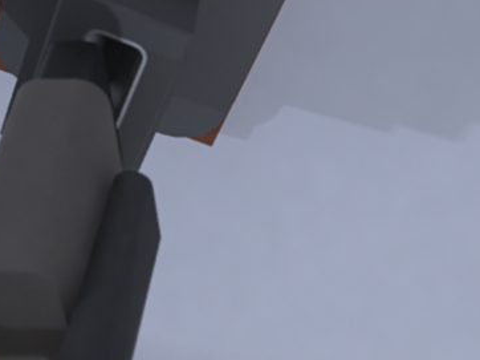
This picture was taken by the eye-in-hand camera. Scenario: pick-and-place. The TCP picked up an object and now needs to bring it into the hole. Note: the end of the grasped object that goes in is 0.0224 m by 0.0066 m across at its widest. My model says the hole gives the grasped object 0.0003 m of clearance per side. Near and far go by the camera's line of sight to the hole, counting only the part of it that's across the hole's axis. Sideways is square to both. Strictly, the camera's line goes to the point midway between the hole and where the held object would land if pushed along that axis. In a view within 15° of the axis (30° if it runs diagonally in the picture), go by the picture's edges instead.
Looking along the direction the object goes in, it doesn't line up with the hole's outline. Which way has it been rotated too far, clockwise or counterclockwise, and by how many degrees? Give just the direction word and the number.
counterclockwise 25
